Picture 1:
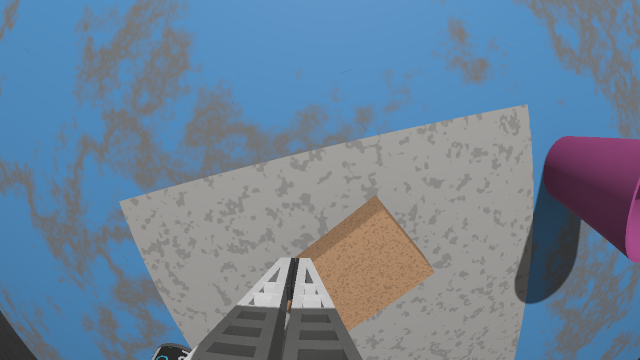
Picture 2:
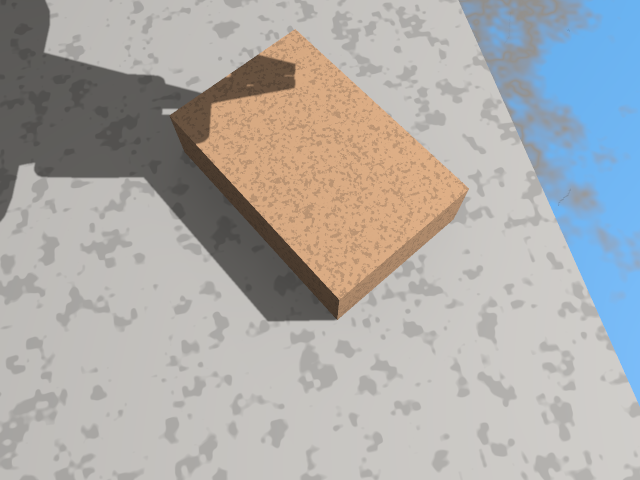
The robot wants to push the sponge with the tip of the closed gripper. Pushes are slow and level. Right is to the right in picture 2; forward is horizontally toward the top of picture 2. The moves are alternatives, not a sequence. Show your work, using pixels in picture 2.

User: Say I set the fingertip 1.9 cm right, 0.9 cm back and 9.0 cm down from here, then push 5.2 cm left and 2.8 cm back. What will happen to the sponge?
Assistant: Center of mass: [315, 168]
Path: [502, 123] to [382, 181]
Looking along the push, its line passes 1.6 cm left of the center of mass.
Pushing on the left turns it clockwise.
Answer: It slides, and turns clockwise by about 15° (seen from above).

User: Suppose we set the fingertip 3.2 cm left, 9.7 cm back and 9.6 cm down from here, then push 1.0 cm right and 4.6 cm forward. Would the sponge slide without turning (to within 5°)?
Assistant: Center of mass: [315, 168]
Path: [387, 331] to [408, 220]
Looking along the push, its line passes 4.1 cm right of the center of mass.
Pushing on the right turns it counterclockwise.
Answer: No.

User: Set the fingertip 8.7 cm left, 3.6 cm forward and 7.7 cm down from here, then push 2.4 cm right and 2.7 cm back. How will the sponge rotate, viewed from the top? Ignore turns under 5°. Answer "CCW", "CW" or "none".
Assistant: Center of mass: [315, 168]
Path: [252, 18] to [306, 69]
Looking along the push, its line passes 2.5 cm left of the center of mass.
Pushing on the left turns it clockwise.
Answer: CW
